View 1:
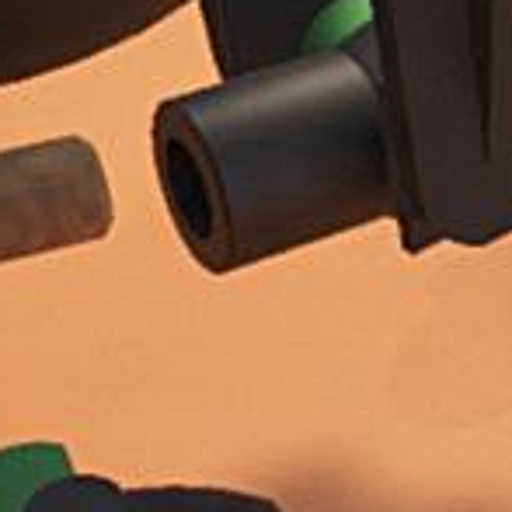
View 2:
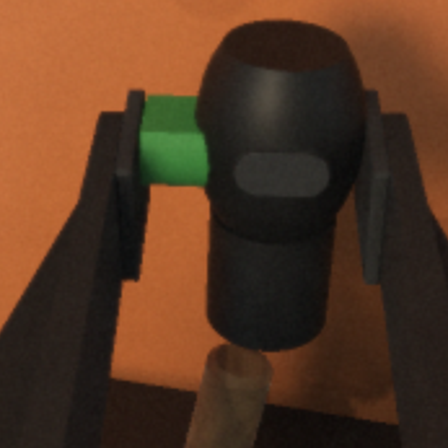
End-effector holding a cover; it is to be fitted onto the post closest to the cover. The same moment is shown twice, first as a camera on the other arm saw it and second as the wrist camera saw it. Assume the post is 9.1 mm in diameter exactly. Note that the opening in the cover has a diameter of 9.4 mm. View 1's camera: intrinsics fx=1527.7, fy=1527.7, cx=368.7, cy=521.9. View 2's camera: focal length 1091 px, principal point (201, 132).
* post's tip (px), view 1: (101, 183)
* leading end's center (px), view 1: (188, 189)
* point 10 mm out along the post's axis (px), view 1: (212, 157)
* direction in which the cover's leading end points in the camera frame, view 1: [-0.86, 0.37, -0.35]
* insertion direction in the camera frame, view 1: [-0.93, 0.28, -0.25]
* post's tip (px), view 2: (241, 359)
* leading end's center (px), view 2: (265, 313)
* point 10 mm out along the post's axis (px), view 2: (256, 301)
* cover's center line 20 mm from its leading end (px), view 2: (275, 183)
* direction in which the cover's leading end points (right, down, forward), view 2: [-0.03, 0.87, 0.49]
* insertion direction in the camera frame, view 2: [-0.18, 0.86, 0.48]
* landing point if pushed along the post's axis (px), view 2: (254, 354)
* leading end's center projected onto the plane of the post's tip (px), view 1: (110, 208)
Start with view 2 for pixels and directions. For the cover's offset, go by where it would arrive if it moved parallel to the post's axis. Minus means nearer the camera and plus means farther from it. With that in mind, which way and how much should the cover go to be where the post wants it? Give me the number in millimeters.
-1.8 mm
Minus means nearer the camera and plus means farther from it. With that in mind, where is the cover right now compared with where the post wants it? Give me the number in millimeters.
+1.8 mm
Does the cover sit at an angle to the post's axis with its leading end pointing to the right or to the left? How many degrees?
8.6° right
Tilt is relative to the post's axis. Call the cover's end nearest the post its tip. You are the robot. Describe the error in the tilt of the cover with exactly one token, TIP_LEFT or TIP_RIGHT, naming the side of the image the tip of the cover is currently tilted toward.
TIP_RIGHT
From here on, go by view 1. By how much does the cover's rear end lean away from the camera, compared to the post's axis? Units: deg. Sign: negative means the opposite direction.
7.7
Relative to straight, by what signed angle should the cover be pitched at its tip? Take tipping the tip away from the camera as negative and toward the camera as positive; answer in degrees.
-7.7°
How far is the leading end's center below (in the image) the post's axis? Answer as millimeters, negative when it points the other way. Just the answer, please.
2.2
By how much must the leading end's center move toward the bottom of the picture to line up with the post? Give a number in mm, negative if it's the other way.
-2.2
